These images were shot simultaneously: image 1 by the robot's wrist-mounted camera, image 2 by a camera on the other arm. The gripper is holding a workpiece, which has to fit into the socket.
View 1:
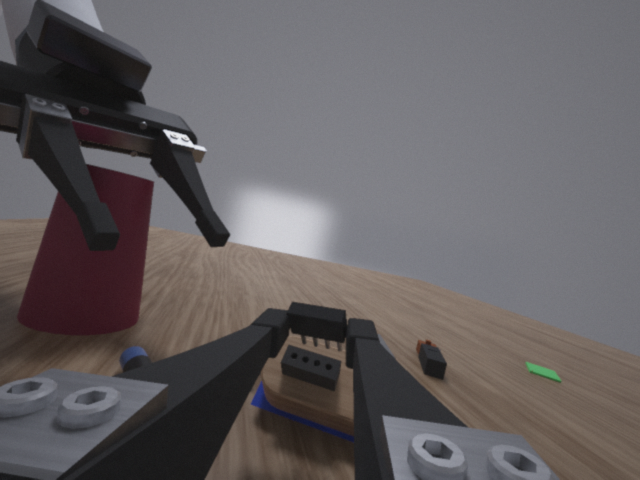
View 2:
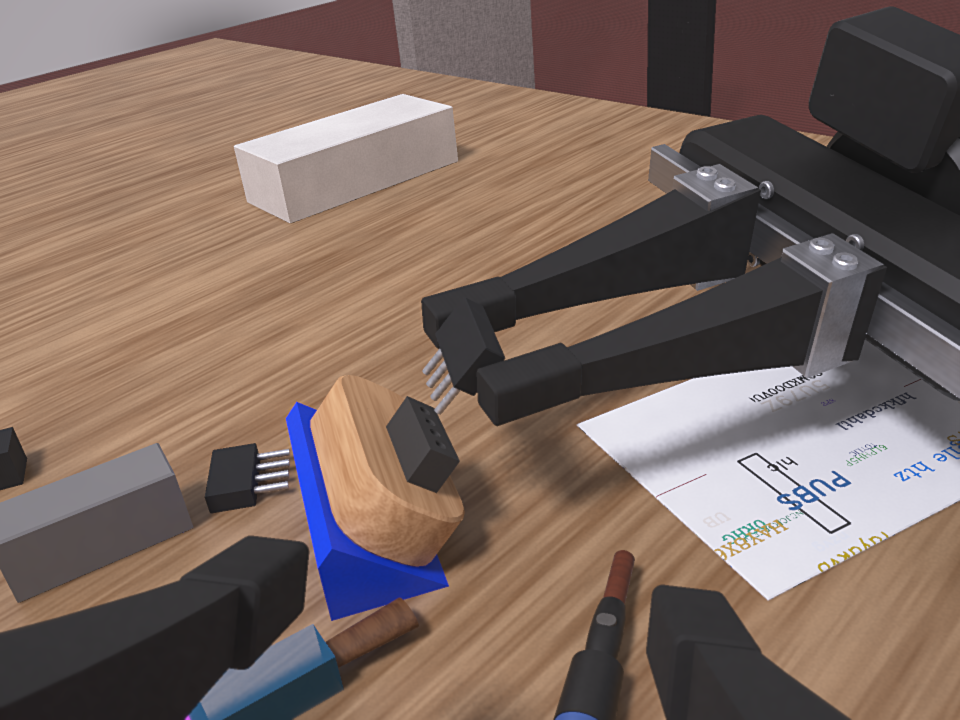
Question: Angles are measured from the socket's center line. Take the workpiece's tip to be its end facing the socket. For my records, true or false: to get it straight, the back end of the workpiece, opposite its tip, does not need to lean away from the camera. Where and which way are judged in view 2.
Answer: False
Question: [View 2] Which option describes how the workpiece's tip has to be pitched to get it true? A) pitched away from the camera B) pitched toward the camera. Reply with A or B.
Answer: B
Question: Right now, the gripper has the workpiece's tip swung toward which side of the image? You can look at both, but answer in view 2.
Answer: Left
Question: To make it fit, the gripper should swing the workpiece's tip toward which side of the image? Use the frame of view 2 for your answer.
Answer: Right
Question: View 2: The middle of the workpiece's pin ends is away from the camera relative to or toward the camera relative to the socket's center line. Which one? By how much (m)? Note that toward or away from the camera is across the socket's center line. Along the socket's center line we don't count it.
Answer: 0.001 m away
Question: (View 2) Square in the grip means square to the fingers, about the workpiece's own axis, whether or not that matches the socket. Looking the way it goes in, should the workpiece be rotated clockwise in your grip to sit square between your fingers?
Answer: No
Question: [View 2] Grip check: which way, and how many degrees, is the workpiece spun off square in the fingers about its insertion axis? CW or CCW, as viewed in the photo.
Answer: CW 9°
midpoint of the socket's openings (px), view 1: [311, 361]
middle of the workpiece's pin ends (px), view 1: [322, 345]
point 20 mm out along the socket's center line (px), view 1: [311, 334]
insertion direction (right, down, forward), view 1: [-0.02, 0.75, 0.66]
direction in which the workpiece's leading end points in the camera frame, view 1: [0.11, 0.78, 0.61]
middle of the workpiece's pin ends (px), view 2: [431, 391]
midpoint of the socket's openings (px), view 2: [432, 427]
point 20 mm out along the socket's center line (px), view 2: [477, 363]
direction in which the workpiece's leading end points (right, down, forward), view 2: [-0.59, 0.72, 0.38]
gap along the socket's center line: 0.007 m
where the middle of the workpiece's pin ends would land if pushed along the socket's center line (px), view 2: [415, 414]
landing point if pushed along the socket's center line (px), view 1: [321, 355]
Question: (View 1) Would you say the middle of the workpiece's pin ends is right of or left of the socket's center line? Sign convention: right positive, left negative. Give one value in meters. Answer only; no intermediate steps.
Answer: 0.004
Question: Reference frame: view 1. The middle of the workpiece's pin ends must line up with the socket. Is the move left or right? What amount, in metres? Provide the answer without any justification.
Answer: 0.004 m left
